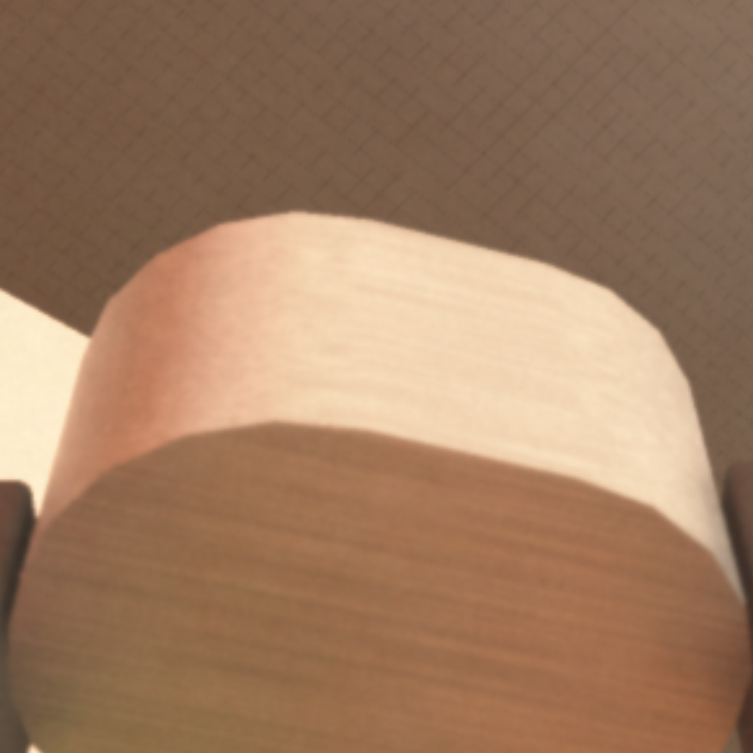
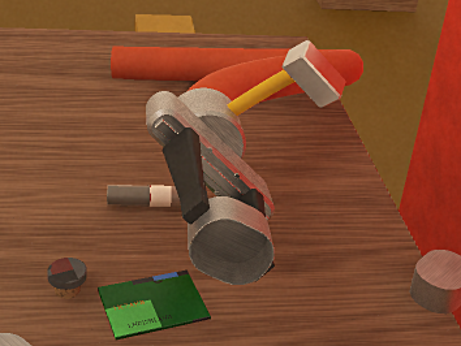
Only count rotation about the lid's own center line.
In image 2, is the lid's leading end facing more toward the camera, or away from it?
Toward

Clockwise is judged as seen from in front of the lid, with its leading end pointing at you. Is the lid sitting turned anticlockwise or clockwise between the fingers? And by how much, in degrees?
17.3 deg anticlockwise
